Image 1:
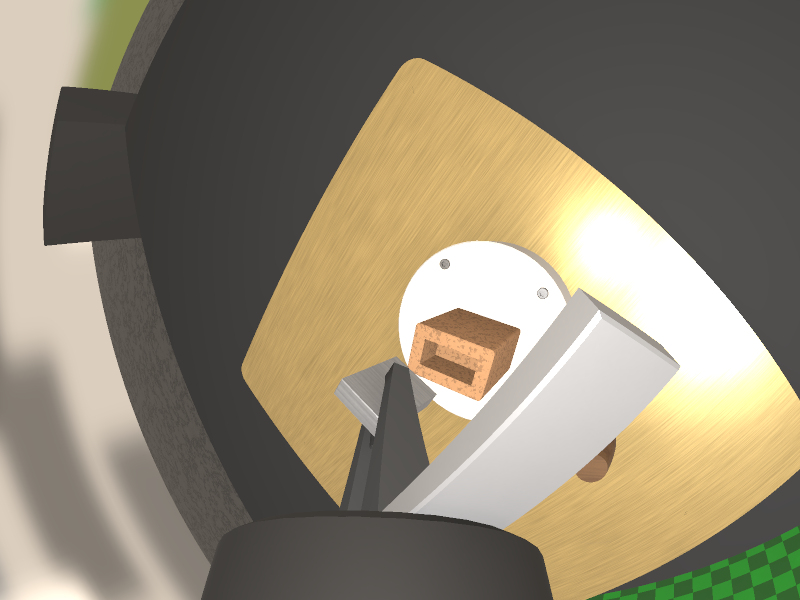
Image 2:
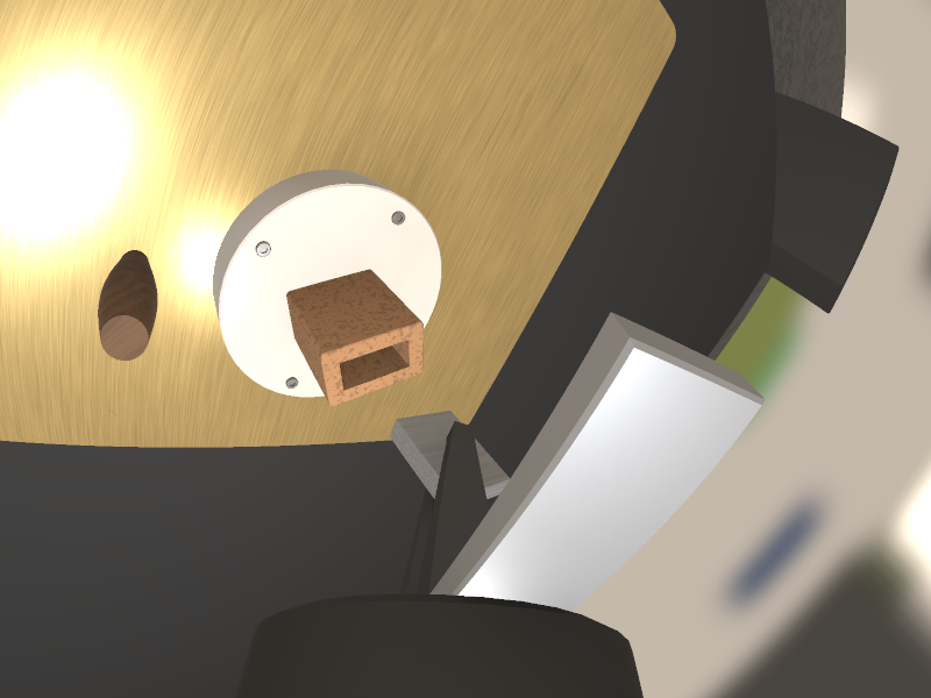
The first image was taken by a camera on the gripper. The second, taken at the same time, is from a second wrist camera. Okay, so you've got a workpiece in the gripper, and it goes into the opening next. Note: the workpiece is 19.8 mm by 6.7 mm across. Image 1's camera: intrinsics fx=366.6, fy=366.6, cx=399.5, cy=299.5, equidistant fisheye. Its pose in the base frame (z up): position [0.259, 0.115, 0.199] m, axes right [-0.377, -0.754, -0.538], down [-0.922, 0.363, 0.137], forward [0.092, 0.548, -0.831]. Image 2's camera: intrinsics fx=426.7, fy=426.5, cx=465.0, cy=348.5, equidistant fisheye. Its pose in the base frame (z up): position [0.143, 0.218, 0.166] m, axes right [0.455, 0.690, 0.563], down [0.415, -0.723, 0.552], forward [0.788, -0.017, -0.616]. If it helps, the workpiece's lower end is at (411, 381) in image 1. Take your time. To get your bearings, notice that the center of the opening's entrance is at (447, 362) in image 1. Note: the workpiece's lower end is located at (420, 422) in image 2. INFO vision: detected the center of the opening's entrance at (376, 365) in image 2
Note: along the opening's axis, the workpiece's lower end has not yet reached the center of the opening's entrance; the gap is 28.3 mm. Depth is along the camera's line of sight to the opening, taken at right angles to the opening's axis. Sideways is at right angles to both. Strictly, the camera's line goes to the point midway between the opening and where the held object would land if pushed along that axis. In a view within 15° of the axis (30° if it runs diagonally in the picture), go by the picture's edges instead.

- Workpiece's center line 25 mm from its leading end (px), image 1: (368, 405)
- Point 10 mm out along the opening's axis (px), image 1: (437, 369)
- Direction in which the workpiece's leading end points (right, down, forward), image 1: [0.55, -0.11, 0.83]
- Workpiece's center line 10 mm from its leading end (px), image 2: (439, 446)
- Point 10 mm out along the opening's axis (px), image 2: (389, 383)
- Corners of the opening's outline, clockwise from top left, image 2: (339, 363), (409, 339), (409, 366), (343, 390)
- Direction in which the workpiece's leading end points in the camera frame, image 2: [-0.57, -0.57, 0.59]
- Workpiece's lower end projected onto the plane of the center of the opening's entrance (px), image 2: (378, 366)
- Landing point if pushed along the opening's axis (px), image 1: (446, 359)
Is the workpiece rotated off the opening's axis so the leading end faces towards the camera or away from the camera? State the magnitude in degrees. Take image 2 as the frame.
Towards, 2 deg
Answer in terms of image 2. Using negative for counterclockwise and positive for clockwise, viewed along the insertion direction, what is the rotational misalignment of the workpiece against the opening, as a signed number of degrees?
+21°
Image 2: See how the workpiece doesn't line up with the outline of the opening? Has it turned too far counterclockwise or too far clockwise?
clockwise
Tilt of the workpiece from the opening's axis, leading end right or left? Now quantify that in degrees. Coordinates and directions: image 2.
0 deg
